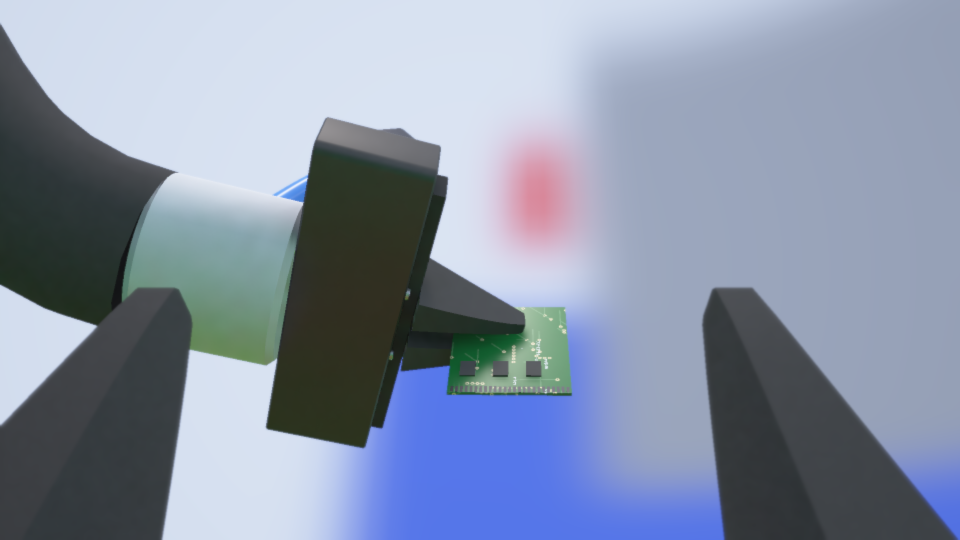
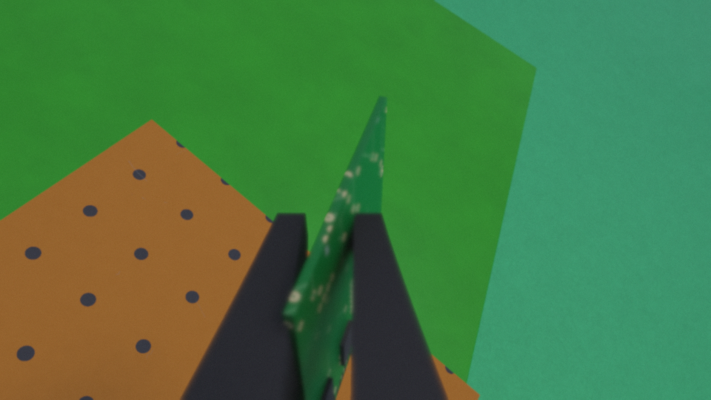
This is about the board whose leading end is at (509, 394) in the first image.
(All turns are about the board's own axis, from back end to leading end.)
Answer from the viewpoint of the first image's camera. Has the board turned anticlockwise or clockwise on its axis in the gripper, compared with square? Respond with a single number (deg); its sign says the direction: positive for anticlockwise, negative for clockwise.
16.6

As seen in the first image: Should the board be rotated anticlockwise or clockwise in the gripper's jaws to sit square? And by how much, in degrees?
16.6 degrees clockwise

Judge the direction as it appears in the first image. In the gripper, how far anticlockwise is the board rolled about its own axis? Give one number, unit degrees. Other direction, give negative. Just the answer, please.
16.6
